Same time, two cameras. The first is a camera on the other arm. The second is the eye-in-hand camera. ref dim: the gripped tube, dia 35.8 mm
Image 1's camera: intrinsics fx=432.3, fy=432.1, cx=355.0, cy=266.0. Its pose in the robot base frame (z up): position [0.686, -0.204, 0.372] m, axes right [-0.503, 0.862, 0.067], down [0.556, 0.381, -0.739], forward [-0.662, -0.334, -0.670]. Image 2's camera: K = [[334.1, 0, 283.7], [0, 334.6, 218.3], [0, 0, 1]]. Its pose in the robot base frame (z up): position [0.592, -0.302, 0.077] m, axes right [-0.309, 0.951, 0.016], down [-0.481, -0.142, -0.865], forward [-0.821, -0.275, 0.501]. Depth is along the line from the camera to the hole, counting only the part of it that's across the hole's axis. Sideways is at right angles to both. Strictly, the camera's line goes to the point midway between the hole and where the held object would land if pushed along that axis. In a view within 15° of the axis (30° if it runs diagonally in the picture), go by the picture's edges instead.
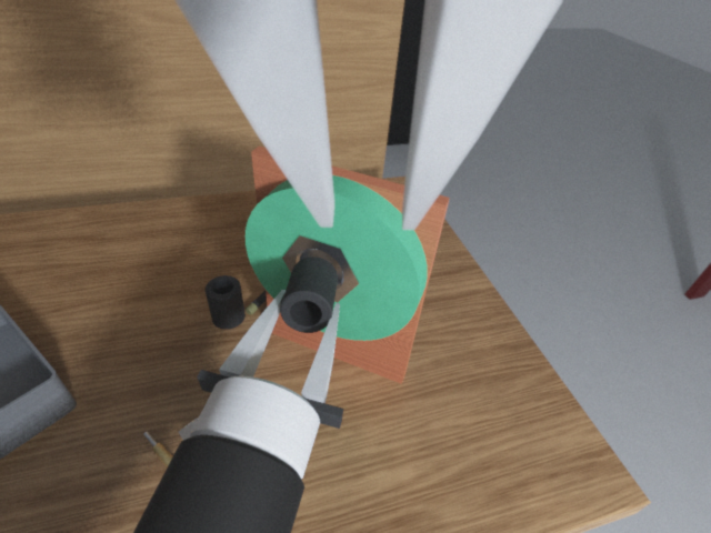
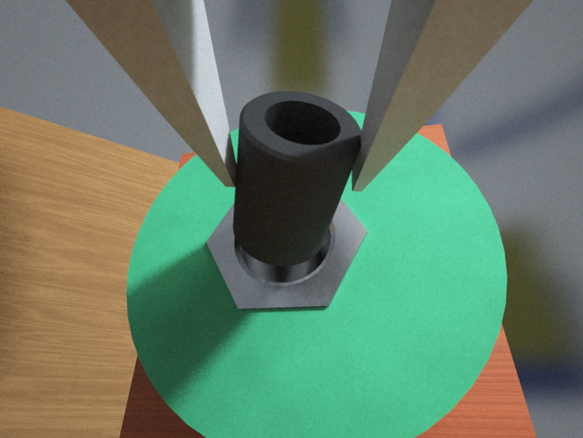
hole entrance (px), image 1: (319, 270)
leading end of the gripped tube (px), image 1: (314, 276)
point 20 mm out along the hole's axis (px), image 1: (307, 286)
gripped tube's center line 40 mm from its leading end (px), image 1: (307, 307)
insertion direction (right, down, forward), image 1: [0.38, -0.60, 0.70]
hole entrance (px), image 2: (283, 236)
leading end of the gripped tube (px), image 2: (279, 227)
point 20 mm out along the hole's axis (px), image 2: (273, 211)
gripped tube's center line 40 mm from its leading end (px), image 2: (298, 142)
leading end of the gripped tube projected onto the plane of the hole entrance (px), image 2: (283, 236)
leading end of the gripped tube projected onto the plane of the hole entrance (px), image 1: (319, 270)
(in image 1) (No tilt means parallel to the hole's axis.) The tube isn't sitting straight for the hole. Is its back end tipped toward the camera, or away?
Toward
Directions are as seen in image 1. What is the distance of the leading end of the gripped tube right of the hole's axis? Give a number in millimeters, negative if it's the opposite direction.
-0.1
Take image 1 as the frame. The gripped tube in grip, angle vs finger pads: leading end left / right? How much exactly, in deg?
left, 9°
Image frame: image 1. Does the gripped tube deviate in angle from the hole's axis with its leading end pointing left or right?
left
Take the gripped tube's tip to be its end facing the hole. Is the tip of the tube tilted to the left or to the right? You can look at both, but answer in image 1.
The tip is tilted to the left.
